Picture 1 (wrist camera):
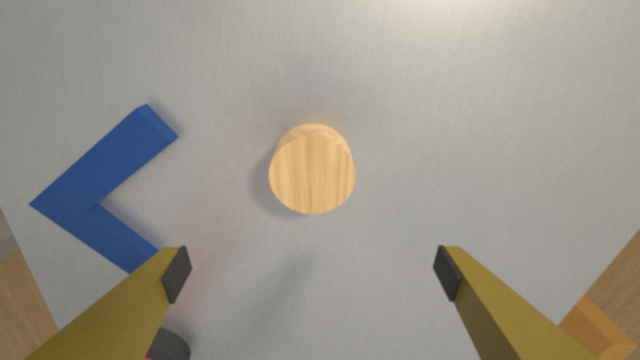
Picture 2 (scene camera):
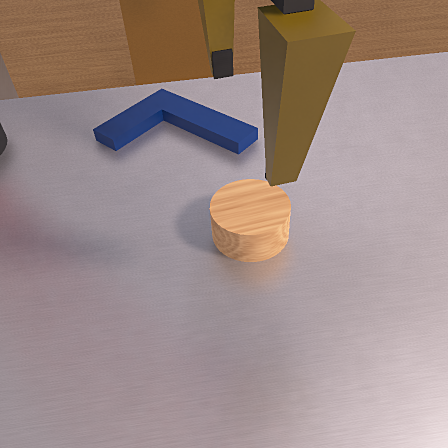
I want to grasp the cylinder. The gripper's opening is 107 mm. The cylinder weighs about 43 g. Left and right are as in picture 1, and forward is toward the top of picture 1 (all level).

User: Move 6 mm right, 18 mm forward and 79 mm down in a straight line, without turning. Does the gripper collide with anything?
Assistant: No
